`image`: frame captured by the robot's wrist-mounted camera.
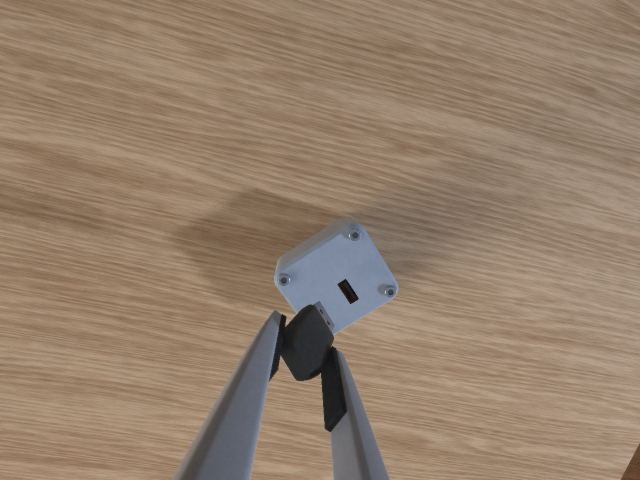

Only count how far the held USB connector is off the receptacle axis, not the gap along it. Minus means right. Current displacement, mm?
13.9 mm

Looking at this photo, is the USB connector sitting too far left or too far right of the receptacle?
It's sitting too far left.

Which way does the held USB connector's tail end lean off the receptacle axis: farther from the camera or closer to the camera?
Closer

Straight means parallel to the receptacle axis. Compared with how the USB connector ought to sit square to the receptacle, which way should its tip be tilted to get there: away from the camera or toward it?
Toward it

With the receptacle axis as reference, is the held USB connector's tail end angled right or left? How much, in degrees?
12° left

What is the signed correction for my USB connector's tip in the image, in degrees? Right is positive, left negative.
-12°

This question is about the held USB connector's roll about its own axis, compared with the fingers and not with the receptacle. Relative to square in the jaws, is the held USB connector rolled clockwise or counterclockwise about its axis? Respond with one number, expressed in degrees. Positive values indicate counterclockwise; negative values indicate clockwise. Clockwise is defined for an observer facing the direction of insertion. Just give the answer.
-21

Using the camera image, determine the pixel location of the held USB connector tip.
x=322, y=315

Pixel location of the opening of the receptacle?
x=348, y=291

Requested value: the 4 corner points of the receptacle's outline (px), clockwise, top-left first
x=336, y=284, x=346, y=278, x=359, y=298, x=350, y=304

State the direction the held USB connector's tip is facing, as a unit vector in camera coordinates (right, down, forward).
[0.19, -0.06, 0.98]

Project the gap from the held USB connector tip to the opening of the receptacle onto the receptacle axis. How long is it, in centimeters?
2.17 cm

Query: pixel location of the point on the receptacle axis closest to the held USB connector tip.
x=356, y=311

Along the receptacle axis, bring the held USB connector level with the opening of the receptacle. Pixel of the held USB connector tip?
x=319, y=295

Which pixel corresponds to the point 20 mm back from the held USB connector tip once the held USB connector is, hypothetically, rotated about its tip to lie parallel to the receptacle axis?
x=327, y=341

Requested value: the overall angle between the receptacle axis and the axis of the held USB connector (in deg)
17
